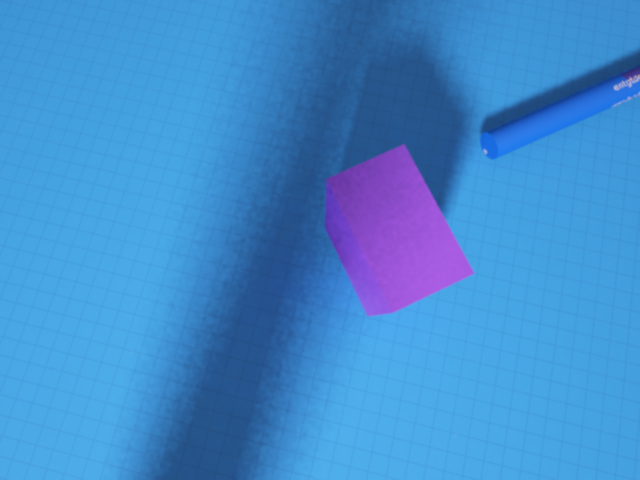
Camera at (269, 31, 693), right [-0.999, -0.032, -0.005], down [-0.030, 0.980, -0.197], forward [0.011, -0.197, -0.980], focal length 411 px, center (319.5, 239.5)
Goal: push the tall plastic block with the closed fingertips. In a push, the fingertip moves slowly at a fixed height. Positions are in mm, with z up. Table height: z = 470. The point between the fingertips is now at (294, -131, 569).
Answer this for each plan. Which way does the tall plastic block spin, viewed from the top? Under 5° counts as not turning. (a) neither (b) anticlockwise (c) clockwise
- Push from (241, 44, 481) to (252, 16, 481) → c
